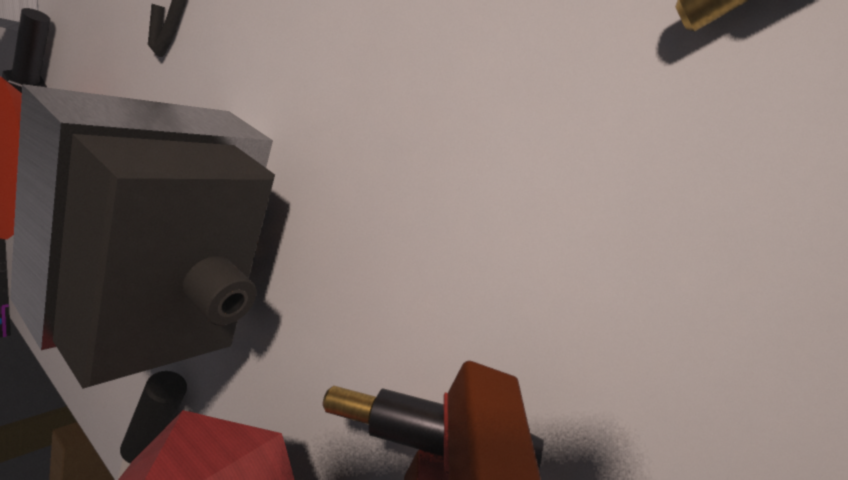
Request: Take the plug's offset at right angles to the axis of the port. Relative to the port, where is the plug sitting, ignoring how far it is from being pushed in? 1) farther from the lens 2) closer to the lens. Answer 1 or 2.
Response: 1
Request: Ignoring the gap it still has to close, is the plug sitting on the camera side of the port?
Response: No
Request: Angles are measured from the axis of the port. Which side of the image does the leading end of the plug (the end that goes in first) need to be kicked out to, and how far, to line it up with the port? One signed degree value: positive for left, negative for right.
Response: -26.5°
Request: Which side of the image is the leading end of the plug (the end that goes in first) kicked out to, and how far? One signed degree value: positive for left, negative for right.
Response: 26.5°
